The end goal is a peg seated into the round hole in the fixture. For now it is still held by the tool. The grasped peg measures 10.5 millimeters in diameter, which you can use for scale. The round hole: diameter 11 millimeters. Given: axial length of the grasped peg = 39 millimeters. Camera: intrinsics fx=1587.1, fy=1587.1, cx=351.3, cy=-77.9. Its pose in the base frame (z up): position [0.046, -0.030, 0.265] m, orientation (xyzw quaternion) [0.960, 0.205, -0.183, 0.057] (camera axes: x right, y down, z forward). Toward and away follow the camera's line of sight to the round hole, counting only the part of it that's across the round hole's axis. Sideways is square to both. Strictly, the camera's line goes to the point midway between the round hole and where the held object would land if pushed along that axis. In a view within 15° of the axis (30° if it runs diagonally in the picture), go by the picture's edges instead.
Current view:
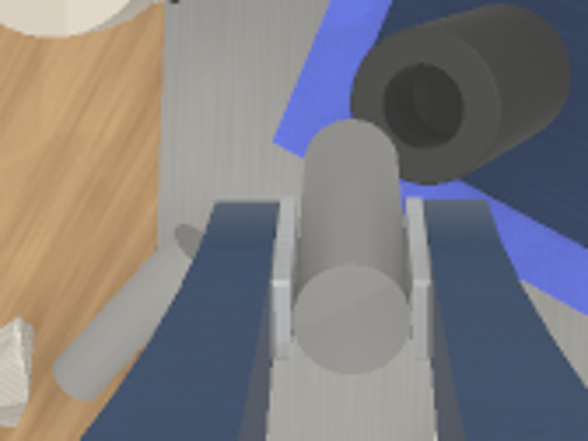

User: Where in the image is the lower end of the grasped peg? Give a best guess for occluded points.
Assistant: (351, 163)
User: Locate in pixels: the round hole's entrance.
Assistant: (422, 106)
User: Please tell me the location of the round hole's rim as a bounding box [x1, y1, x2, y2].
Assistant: [382, 63, 463, 149]
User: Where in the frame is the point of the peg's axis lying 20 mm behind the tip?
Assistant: (351, 235)
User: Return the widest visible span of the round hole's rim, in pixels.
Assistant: 87 px
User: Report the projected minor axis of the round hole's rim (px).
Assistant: 80 px
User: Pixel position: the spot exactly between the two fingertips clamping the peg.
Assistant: (351, 231)
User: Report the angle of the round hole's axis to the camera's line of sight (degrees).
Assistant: 21°
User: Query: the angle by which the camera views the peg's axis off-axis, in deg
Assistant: 21°
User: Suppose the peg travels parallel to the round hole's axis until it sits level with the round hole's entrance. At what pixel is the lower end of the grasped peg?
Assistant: (430, 126)
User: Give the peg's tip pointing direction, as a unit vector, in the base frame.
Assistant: [-0.41, 0.01, -0.91]
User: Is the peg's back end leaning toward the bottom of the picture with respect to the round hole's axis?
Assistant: yes
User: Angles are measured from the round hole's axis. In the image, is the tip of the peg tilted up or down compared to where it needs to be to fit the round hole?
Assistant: up
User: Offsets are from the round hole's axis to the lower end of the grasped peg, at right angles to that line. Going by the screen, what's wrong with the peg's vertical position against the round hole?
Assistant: It's low
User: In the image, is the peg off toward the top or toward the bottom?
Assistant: Bottom
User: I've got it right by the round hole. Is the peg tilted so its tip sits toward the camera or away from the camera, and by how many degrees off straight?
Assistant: Tip away from the camera, 16°
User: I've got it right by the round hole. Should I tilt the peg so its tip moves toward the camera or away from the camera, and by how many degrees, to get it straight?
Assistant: Tip toward the camera, 16°
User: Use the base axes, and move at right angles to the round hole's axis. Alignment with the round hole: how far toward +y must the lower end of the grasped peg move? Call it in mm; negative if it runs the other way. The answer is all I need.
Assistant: 2
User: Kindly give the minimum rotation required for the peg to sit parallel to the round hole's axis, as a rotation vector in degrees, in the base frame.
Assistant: [0, -24, 0]
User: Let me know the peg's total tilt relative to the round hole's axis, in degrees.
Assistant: 24°
